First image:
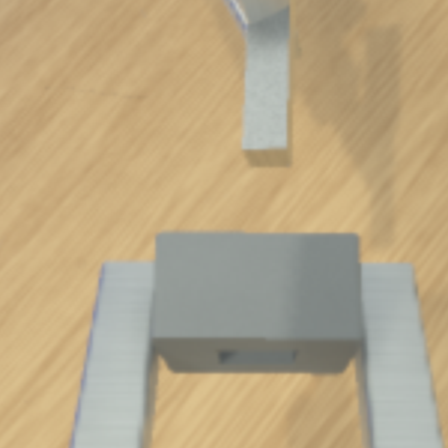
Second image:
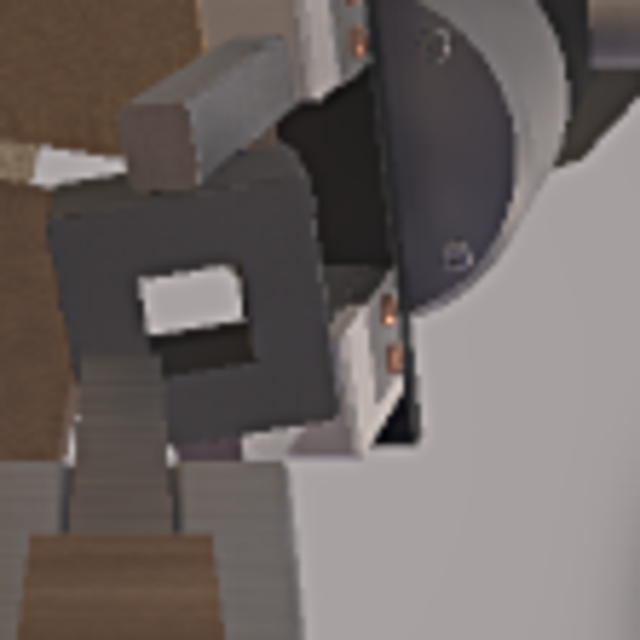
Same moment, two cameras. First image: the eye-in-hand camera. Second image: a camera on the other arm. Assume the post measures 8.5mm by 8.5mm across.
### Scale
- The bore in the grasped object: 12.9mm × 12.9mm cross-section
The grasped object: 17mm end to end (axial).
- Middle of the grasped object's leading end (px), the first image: (257, 262)
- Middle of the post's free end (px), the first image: (267, 158)
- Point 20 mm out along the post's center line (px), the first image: (264, 255)
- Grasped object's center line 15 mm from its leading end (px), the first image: (256, 347)
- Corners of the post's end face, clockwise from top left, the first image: (242, 149), (286, 147), (292, 166), (250, 168)
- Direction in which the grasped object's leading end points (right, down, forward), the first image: [0.01, -0.95, 0.32]
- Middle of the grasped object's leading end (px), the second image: (196, 322)
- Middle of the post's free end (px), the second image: (121, 390)
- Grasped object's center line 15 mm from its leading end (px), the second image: (189, 286)
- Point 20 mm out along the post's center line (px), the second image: (121, 335)
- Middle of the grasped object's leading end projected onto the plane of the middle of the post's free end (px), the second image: (206, 387)
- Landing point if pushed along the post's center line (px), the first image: (261, 136)
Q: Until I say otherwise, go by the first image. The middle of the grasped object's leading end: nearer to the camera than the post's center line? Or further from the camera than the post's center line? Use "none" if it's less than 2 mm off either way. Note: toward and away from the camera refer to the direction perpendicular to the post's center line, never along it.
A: Nearer
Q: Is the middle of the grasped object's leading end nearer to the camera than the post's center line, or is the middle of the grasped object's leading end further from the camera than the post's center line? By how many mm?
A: Nearer, 9 mm
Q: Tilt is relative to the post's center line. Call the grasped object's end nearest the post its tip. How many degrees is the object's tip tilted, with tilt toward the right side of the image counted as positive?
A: -2°
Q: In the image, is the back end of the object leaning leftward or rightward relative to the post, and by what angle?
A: Rightward, 2°
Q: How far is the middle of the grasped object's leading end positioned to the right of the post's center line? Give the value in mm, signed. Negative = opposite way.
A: -1
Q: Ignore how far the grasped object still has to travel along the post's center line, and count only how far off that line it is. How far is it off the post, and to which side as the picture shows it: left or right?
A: 1 mm to the left
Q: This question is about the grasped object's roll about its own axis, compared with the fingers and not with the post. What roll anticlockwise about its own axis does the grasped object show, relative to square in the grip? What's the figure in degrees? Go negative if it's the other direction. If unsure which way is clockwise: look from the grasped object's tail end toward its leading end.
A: 0
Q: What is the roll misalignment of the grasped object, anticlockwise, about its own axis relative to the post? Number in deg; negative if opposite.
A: -10
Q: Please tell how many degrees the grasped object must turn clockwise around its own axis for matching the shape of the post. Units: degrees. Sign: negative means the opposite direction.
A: -10
